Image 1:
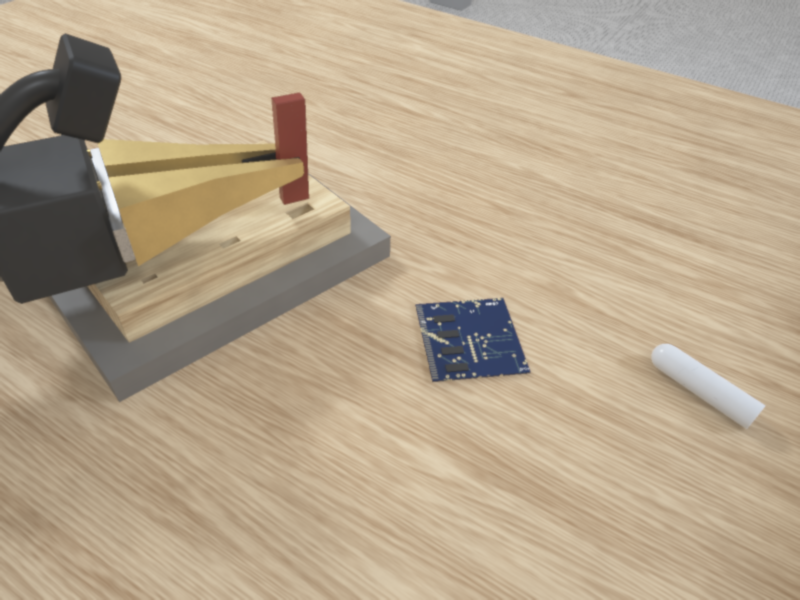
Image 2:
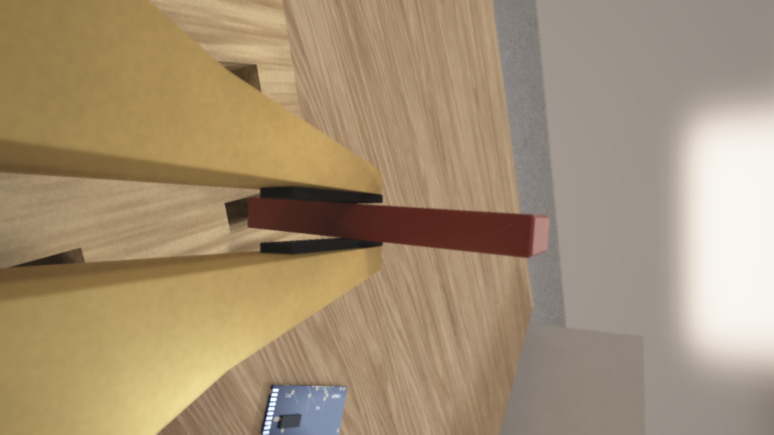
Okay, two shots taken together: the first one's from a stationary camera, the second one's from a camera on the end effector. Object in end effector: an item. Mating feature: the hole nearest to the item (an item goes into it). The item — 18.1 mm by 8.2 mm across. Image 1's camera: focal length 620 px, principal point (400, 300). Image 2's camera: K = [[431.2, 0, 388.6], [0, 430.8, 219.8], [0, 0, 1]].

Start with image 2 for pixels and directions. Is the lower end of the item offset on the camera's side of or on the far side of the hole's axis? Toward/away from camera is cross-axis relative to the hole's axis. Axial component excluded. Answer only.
Camera's side
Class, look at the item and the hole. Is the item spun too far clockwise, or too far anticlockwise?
clockwise
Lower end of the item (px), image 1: (294, 199)
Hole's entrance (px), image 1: (300, 210)
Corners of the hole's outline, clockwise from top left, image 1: (285, 212), (307, 202), (314, 208), (292, 218)
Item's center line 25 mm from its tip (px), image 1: (292, 168)
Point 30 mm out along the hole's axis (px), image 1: (296, 173)
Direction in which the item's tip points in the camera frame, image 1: [-0.08, 0.66, 0.74]
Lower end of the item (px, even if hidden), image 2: (270, 212)
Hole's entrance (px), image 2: (252, 210)
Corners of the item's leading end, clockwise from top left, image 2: (248, 199), (291, 201), (290, 224), (247, 225)
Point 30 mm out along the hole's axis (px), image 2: (329, 209)
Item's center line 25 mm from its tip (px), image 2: (341, 218)
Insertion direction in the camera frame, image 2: [-0.87, 0.00, 0.49]
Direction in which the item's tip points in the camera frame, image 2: [-0.87, -0.07, 0.49]
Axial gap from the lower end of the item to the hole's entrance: 11 mm
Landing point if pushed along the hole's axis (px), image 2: (243, 213)
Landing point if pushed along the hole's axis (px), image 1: (295, 212)
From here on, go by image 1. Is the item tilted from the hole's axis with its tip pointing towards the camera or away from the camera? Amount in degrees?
4° away
